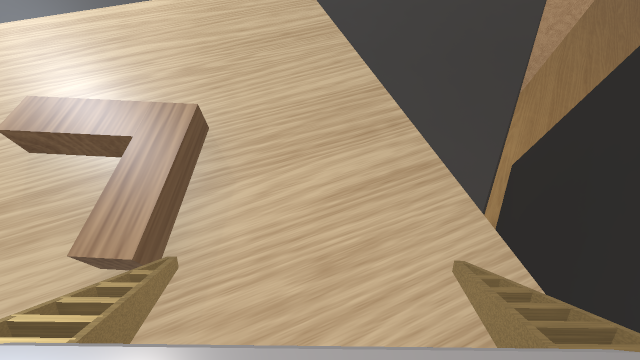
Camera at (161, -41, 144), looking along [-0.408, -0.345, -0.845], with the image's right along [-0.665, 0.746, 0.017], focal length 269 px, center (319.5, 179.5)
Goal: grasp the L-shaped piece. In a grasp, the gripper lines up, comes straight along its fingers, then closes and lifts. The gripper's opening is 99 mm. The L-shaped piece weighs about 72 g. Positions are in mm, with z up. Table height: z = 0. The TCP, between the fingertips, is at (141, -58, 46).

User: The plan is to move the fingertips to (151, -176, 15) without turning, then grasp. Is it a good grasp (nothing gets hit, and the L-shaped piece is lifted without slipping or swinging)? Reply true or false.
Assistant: true

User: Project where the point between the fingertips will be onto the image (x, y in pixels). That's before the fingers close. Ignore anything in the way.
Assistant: (157, 156)

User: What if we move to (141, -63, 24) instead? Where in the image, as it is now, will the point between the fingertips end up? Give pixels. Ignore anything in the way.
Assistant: (307, 270)

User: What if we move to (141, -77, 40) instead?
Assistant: (280, 235)

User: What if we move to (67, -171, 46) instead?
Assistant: (261, 49)

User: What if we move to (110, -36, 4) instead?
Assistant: (388, 270)

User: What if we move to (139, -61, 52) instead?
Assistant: (314, 250)

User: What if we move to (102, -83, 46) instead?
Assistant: (331, 161)
